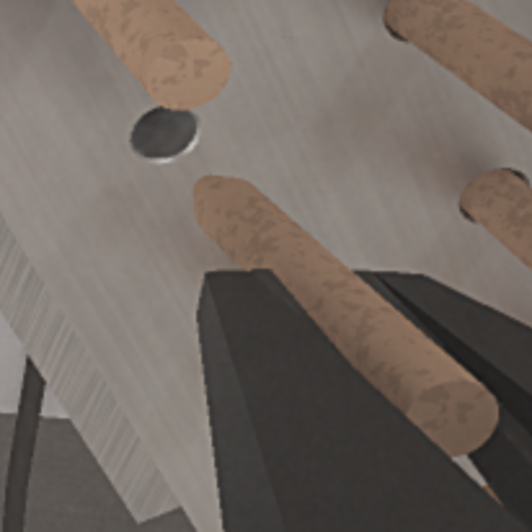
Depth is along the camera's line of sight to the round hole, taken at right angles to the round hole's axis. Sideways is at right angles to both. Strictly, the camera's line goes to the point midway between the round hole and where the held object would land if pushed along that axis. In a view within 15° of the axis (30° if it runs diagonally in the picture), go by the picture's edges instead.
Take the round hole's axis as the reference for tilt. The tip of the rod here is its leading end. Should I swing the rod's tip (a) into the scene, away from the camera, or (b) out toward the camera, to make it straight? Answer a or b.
b
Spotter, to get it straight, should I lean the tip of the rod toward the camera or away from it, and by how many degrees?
Toward the camera, 8°
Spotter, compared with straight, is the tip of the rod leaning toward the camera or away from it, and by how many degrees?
Away from the camera, 8°
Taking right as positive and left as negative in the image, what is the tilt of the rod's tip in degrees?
-5°
